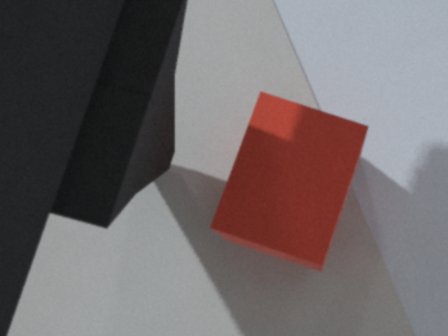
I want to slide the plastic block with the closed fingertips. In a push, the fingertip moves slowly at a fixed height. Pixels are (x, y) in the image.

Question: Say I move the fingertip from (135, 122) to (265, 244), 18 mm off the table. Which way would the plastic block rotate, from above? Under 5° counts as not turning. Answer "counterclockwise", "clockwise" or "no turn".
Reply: counterclockwise
